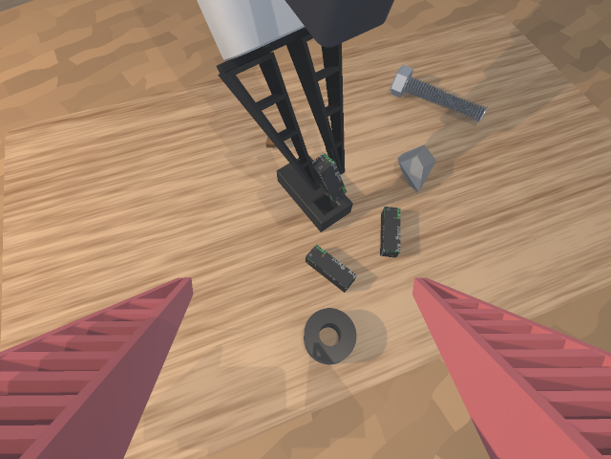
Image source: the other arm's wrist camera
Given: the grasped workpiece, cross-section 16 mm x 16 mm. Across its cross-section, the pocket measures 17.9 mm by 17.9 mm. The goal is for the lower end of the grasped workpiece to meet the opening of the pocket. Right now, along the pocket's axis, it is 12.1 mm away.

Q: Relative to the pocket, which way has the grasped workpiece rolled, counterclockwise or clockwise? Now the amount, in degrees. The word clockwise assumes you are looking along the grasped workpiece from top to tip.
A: 0 degrees
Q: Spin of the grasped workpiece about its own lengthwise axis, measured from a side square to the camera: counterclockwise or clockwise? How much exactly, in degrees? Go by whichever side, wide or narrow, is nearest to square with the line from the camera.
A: 19 degrees counterclockwise
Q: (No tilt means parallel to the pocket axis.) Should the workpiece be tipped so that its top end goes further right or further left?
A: right
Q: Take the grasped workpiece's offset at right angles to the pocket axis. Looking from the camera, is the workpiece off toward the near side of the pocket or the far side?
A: Far side
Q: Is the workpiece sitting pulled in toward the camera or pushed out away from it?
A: Pushed out away from the camera, 6 mm.
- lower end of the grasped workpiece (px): (335, 192)
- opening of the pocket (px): (326, 202)
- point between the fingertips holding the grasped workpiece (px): (327, 180)
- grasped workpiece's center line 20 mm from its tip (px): (330, 181)
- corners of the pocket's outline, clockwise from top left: (313, 201), (327, 192), (338, 204), (324, 213)
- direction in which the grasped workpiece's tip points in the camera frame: [0.32, 0.44, 0.84]
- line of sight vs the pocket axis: 31 degrees
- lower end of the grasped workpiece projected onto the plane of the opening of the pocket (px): (334, 199)
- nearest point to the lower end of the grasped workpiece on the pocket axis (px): (327, 196)
